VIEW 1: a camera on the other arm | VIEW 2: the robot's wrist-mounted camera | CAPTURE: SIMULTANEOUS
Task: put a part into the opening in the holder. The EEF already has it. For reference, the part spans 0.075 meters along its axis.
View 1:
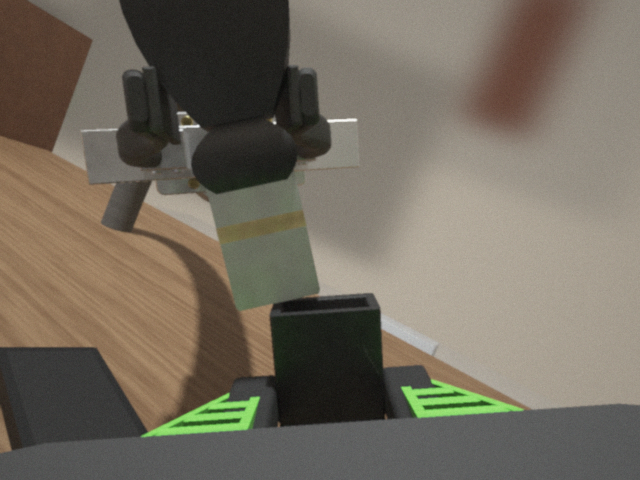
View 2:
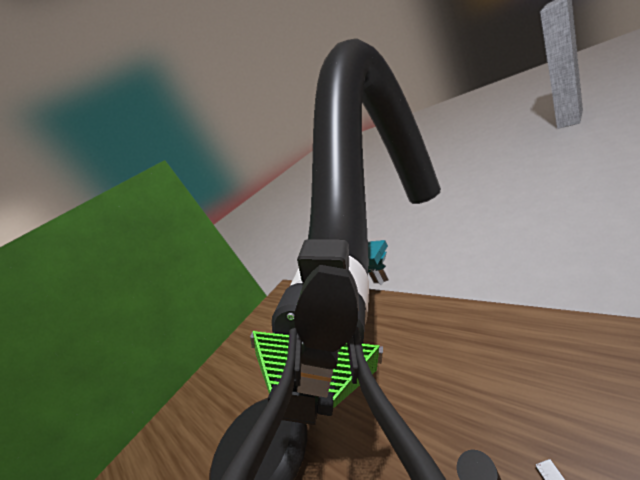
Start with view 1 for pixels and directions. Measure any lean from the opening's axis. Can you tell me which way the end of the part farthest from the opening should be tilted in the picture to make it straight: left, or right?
Right
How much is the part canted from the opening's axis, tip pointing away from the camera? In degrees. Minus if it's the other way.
-1
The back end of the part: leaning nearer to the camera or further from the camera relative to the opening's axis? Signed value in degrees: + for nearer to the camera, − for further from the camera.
-1
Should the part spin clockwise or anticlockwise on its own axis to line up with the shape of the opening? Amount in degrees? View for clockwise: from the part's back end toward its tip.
Clockwise, 3°
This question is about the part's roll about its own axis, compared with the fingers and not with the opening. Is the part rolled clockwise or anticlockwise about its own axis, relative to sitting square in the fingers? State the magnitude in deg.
Clockwise, 9°
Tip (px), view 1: (279, 298)
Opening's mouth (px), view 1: (324, 303)
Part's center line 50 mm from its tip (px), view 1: (215, 22)
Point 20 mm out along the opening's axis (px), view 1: (316, 196)
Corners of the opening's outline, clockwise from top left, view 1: (282, 301), (365, 295), (369, 306), (279, 312)
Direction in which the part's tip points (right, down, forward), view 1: [0.21, 0.97, 0.15]
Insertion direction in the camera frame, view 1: [0.07, 0.99, 0.15]
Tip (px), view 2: (313, 389)
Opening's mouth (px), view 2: (298, 386)
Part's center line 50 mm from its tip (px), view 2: (325, 318)
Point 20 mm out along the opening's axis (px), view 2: (296, 359)
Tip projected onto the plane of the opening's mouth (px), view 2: (313, 391)
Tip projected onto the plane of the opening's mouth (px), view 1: (280, 304)
